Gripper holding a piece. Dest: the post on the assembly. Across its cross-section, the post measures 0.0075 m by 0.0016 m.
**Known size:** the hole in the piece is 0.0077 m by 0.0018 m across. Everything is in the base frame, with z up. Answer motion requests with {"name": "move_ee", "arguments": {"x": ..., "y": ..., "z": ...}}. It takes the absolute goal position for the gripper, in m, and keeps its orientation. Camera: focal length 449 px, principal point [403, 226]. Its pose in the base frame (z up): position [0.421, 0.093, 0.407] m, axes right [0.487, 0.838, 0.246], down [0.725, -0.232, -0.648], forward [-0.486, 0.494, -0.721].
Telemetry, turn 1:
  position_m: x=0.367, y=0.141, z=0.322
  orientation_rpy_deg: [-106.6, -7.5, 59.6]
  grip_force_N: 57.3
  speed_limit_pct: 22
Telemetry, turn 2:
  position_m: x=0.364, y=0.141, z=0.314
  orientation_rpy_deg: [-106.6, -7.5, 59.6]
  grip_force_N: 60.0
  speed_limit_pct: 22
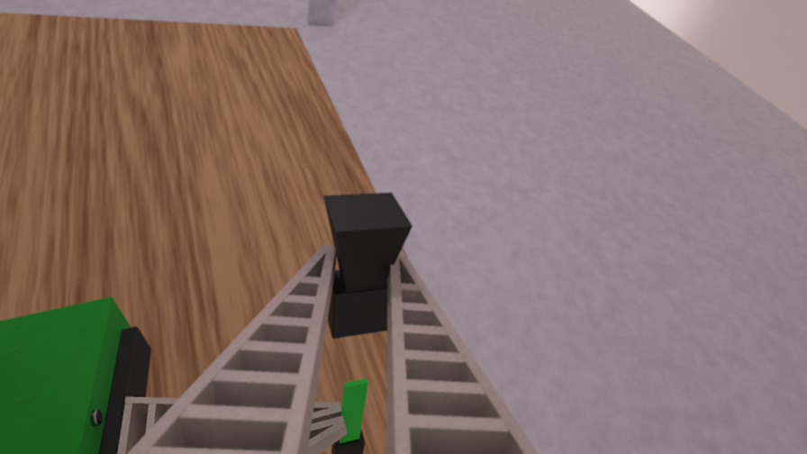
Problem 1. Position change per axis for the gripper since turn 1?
x=-0.003, y=0.000, z=-0.008

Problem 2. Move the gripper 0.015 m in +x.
{"name": "move_ee", "arguments": {"x": 0.379, "y": 0.141, "z": 0.314}}

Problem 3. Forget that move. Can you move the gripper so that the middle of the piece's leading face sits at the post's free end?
{"name": "move_ee", "arguments": {"x": 0.371, "y": 0.142, "z": 0.286}}
